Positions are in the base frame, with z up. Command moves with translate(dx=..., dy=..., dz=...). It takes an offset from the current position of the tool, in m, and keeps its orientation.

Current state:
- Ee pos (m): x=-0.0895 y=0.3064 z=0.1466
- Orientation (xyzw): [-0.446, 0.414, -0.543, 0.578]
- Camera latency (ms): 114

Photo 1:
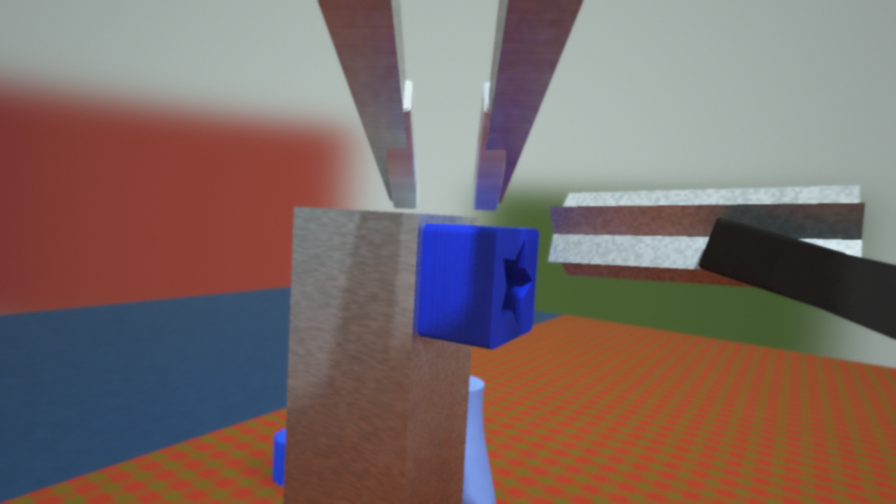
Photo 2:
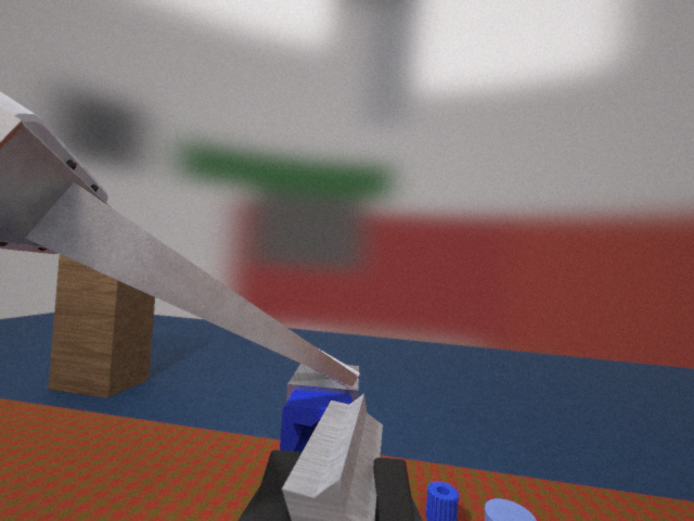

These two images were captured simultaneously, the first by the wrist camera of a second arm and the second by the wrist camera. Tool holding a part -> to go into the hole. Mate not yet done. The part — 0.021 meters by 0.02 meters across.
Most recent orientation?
[-0.446, 0.414, -0.543, 0.578]
